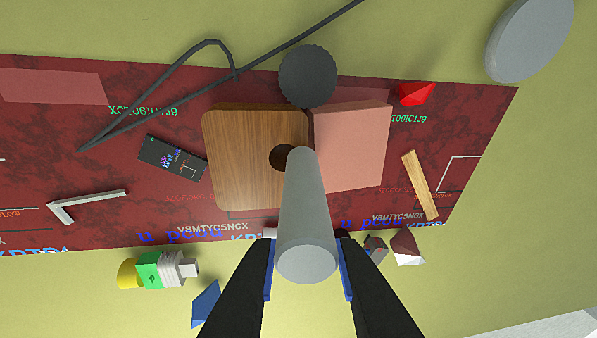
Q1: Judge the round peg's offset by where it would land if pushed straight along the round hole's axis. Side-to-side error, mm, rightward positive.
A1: 15.8 mm

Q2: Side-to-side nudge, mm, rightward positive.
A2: -15.8 mm

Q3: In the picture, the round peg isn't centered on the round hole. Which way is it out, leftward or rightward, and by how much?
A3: Rightward, 15.8 mm

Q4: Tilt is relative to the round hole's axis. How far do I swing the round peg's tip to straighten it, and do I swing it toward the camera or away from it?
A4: 5°, toward the camera

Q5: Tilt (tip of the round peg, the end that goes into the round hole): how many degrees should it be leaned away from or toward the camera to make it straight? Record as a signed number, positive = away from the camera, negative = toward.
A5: -5°

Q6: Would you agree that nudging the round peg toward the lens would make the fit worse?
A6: No

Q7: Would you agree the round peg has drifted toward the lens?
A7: No

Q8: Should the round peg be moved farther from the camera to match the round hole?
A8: No

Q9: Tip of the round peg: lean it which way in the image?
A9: Left

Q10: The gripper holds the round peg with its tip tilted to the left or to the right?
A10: The tip is tilted to the right.

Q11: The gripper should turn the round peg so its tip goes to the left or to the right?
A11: So the tip goes to the left.
